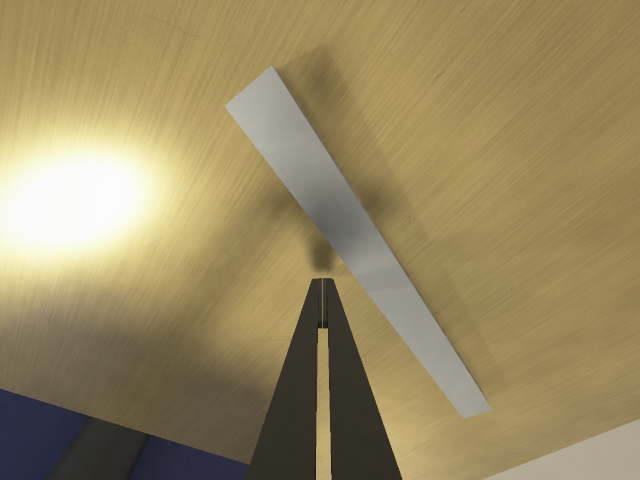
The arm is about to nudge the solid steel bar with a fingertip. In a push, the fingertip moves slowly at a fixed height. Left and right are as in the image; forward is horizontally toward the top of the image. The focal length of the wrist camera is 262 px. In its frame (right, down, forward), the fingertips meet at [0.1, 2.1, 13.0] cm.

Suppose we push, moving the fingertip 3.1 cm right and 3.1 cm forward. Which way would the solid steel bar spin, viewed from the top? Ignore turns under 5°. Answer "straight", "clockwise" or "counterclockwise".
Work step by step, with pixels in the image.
The push goes from [322, 281] to [393, 225].
In the image, it goes mostly right.
The center of mass is at [401, 301].
The push's line passes above the center of mass.
Pushing right, above the center of mass, turns it clockwise.
Answer: clockwise

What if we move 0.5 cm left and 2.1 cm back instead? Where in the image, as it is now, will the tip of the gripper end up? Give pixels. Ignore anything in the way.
[312, 312]

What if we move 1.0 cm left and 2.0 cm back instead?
[303, 310]

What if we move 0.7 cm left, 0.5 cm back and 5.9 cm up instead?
[302, 414]
